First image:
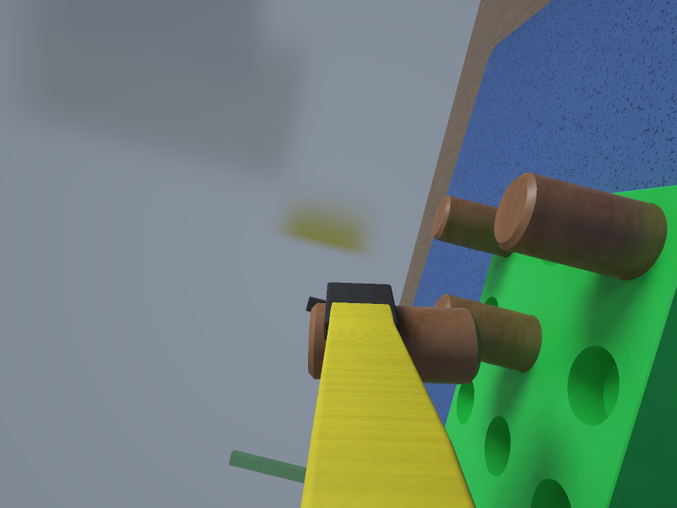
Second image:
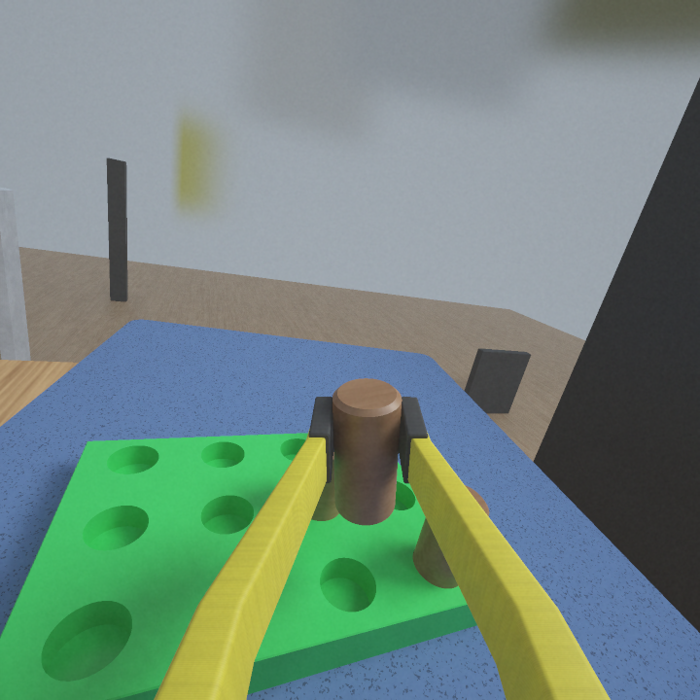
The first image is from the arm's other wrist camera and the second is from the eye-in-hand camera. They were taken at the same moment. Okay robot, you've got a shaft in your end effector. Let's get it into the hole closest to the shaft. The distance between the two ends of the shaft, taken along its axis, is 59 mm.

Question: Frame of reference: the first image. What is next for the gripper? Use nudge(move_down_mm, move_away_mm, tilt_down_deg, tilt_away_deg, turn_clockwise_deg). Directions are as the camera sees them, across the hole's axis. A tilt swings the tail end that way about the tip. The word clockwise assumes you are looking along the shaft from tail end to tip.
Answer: nudge(3.0, -5.6, -12, -2, 0)
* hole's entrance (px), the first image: [591, 384]
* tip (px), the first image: [470, 345]
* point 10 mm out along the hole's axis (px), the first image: [563, 377]
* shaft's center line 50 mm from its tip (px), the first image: [333, 340]
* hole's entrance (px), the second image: [348, 583]
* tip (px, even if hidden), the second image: [364, 503]
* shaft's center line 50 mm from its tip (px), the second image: [366, 411]
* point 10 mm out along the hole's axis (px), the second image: [352, 567]
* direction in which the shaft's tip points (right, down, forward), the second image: [0.00, 0.91, 0.41]
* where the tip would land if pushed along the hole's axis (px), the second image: [347, 570]
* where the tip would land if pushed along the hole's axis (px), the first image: [582, 373]
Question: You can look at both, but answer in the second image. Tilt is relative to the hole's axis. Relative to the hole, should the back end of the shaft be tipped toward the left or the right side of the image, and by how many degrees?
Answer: Toward the right side, 10 degrees
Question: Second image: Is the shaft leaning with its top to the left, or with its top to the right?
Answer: Top to the left
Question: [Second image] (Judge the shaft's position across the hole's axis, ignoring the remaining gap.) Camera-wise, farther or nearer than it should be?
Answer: Farther
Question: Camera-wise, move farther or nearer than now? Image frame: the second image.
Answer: Nearer
